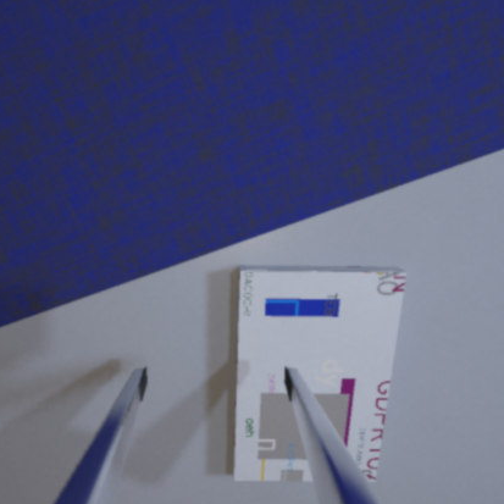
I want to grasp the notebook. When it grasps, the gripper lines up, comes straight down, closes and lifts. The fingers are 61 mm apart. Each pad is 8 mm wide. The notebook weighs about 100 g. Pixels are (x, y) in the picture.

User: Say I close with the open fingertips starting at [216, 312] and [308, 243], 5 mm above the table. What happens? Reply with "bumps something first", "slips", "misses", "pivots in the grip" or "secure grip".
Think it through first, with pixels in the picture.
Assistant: Way in: clear.
The fingers overlap it by 6 mm from their tips.
They meet a corner or a slope.
That's too steep for friction to hold.
Answer: slips
